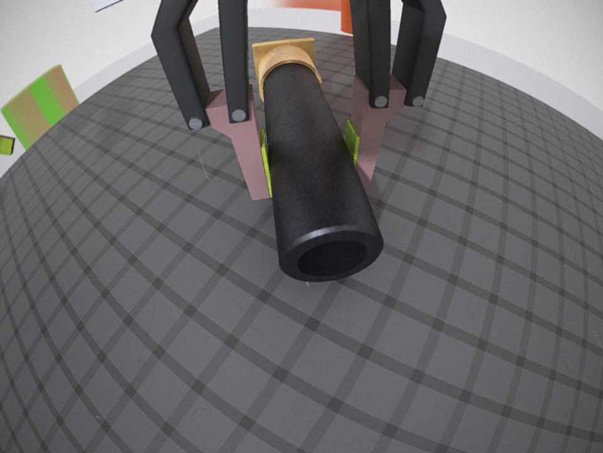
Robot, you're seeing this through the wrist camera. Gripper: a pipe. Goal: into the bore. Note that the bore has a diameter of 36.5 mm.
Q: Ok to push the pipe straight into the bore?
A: Yes. It's lined up and straight, so push it straight in.
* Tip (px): [290, 88]
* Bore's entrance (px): [290, 88]
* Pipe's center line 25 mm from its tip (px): [295, 106]
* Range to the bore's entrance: 18.5 cm
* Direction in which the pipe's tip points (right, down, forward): [-0.14, -0.80, 0.58]
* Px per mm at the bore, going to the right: 1.6
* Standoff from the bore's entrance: 0.2 mm
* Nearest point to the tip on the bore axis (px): [290, 88]
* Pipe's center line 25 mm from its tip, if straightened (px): [295, 106]
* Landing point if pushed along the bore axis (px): [290, 88]
